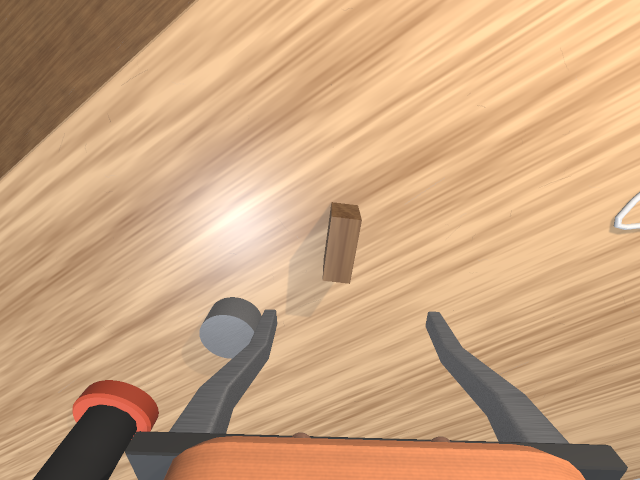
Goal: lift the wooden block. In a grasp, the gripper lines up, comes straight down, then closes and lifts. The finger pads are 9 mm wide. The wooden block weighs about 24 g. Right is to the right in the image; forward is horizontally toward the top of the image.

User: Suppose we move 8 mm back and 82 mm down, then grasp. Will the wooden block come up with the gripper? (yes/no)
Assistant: no
